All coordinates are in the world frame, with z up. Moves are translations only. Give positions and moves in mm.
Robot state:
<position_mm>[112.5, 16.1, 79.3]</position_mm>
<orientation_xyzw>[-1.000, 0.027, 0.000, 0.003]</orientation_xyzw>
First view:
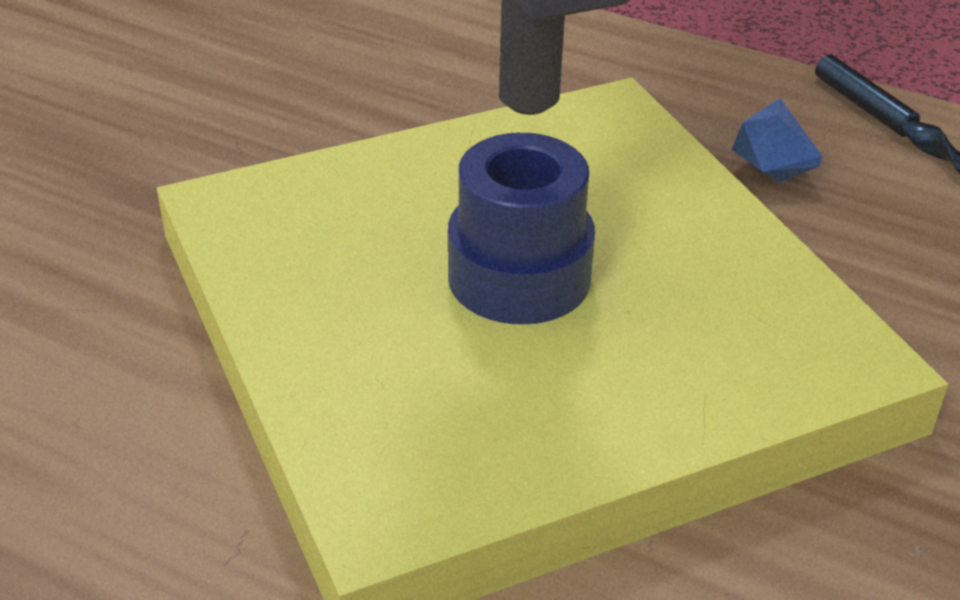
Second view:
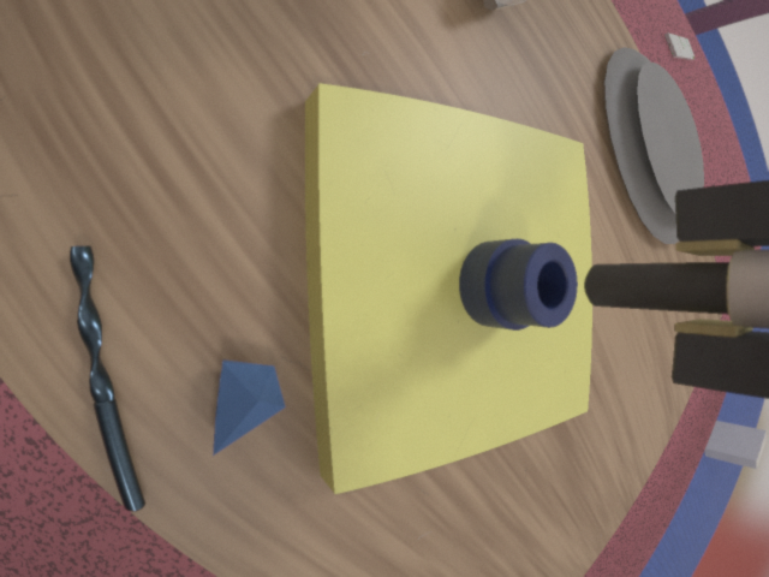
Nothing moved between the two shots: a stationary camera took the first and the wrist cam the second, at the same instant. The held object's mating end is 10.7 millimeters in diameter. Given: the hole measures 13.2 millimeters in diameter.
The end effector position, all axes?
[112.5, 16.1, 79.3]
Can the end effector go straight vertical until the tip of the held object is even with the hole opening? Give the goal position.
[112.5, 16.1, 65.9]
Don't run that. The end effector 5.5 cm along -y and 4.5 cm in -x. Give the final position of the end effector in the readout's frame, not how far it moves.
[67.5, -38.9, 79.3]
